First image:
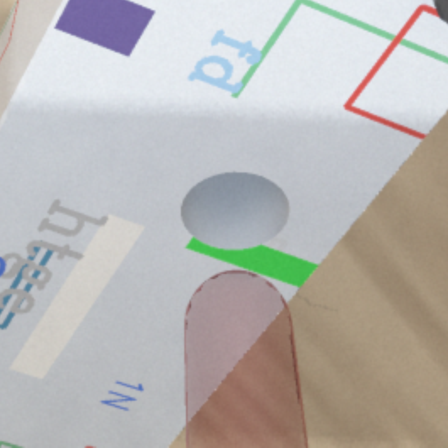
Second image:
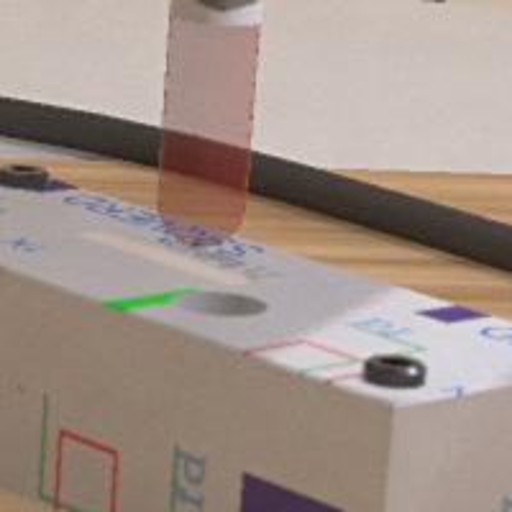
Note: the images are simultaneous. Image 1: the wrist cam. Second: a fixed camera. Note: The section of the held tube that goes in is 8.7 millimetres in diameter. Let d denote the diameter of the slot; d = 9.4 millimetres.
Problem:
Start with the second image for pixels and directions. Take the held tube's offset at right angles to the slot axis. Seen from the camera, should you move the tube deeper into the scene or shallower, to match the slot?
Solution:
Shallower
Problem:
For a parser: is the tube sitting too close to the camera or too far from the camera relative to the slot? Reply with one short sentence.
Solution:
It is too far from the camera.
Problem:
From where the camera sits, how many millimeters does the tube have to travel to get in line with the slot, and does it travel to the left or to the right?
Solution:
2.5 mm, to the right
